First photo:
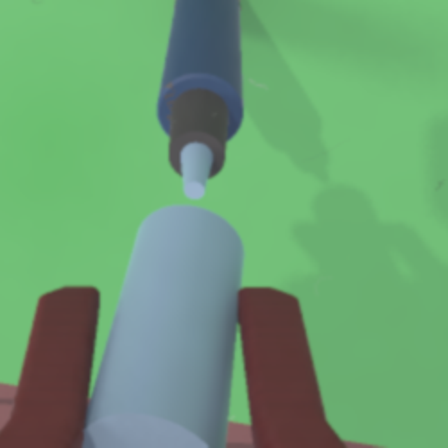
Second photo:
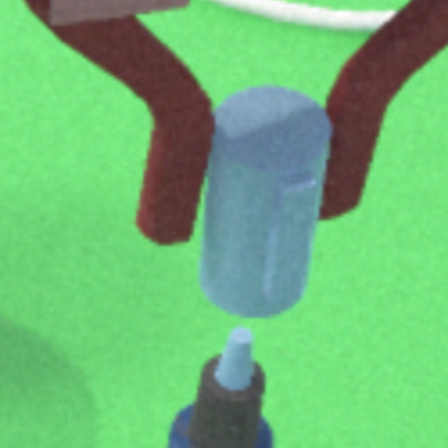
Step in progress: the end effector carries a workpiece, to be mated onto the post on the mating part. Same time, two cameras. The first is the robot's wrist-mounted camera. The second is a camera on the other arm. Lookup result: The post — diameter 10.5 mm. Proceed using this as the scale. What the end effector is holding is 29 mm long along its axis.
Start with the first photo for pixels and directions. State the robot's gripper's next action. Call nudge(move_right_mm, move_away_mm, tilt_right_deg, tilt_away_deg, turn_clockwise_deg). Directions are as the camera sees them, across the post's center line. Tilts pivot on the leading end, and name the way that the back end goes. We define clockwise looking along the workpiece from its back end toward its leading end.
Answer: nudge(0.0, -0.2, 5, -4, 0)
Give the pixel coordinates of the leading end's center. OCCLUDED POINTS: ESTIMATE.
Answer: (190, 246)
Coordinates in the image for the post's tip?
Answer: (194, 190)
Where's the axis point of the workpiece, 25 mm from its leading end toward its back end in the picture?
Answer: (155, 427)
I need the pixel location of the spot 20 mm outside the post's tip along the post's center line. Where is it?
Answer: (187, 292)
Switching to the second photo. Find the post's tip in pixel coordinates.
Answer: (241, 335)
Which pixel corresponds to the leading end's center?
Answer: (253, 277)
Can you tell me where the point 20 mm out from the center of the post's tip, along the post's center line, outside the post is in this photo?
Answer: (261, 232)
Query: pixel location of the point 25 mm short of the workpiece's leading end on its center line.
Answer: (267, 149)
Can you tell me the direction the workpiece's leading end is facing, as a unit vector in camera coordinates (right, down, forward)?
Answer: [0.08, 0.59, 0.81]
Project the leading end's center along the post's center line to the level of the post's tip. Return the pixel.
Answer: (241, 336)
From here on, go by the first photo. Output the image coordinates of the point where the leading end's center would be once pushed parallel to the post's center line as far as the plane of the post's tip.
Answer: (194, 191)
